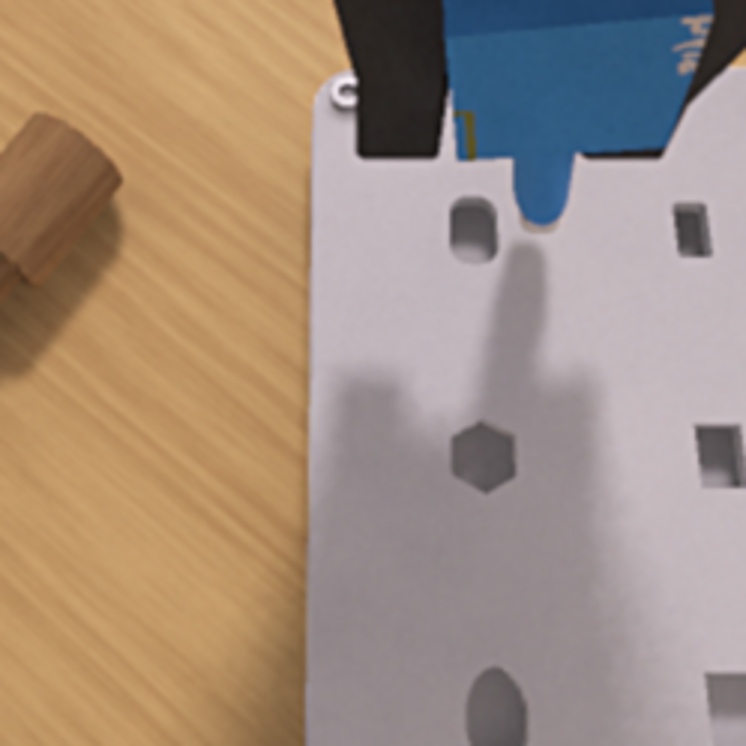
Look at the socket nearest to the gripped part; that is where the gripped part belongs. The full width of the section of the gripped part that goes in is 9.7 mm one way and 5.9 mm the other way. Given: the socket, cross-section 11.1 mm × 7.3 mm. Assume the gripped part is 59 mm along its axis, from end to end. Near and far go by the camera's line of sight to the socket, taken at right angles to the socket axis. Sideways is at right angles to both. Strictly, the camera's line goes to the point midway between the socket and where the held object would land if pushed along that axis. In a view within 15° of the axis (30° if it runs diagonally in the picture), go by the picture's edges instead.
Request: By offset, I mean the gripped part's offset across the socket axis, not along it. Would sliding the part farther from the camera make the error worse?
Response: Yes

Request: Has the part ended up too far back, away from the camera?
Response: Yes

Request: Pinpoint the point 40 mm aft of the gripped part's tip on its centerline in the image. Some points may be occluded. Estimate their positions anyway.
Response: [554, 40]

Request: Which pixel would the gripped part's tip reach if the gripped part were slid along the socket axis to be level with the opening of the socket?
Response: [529, 224]

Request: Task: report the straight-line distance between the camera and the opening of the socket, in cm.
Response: 14.5 cm

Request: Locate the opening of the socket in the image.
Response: [473, 229]

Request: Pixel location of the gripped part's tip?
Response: [539, 203]

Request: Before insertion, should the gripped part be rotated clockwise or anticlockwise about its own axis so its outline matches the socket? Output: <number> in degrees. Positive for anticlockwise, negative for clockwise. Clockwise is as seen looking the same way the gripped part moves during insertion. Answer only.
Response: 0

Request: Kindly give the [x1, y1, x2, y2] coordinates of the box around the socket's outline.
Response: [448, 196, 498, 264]

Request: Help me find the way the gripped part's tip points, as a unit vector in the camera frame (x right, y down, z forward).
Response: [0.15, 0.33, 0.93]

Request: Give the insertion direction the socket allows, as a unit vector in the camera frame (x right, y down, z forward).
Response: [0.00, 0.32, 0.95]

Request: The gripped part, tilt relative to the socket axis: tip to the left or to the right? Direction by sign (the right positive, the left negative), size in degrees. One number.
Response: 8

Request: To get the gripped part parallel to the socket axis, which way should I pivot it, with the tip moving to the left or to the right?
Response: left
